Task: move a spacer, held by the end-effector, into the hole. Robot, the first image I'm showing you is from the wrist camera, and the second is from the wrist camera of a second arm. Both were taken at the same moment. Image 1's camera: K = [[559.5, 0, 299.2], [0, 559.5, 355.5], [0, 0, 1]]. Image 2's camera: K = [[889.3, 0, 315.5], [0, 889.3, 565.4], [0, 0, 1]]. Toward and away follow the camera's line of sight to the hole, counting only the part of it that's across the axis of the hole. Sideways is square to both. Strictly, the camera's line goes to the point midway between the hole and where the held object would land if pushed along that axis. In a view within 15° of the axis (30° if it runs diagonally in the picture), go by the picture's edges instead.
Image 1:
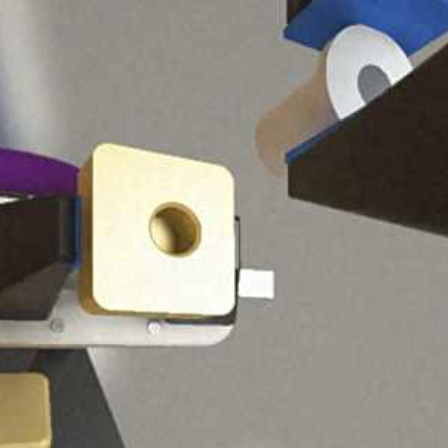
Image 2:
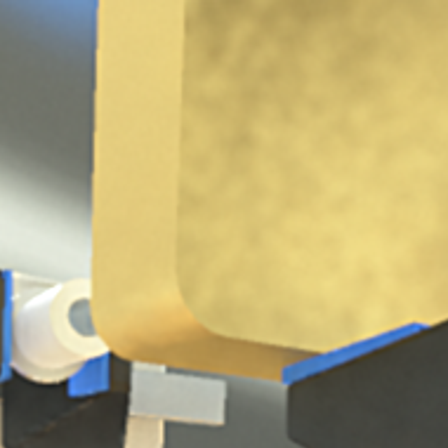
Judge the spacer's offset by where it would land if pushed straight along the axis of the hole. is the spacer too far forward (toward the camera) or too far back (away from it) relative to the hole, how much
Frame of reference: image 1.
too far forward, 4.0 mm

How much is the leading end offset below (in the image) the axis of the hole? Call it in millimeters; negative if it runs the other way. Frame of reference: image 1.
-3.0

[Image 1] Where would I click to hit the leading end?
(286, 144)

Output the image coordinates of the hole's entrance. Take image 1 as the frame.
(176, 229)

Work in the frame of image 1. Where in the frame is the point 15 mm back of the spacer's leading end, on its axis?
(346, 106)

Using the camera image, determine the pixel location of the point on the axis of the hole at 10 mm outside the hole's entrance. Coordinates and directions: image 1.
(191, 220)

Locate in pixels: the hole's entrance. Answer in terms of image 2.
(312, 165)

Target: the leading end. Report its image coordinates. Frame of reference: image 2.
(86, 317)

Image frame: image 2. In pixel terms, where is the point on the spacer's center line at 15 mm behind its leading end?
(54, 331)

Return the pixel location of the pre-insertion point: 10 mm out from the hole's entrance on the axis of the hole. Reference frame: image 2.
(257, 194)

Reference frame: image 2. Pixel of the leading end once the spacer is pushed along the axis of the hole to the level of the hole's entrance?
(310, 221)

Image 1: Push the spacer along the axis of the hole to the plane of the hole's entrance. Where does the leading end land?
(156, 226)
